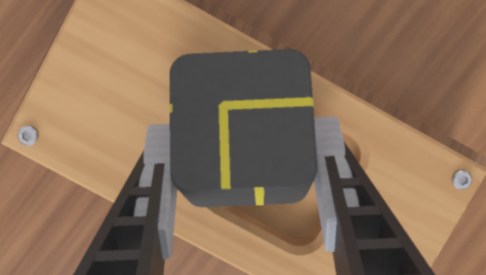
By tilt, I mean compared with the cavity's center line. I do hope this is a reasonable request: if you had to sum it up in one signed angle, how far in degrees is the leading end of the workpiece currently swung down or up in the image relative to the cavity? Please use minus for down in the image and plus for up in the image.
-21°
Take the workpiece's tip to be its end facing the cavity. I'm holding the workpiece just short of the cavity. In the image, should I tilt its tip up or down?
Up
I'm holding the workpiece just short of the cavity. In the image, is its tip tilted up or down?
Down
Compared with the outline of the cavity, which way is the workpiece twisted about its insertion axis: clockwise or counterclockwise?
It's twisted counterclockwise.
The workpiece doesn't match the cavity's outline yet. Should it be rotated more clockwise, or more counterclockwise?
It should be rotated more clockwise.
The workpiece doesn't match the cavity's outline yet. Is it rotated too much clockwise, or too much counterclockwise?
It's rotated too much counterclockwise.
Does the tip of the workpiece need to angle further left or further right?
Further left
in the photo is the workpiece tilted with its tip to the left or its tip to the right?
right
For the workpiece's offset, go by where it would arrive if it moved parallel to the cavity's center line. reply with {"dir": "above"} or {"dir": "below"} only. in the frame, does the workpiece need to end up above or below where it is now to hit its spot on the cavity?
{"dir": "below"}
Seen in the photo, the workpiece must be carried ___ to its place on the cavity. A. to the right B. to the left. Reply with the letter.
A
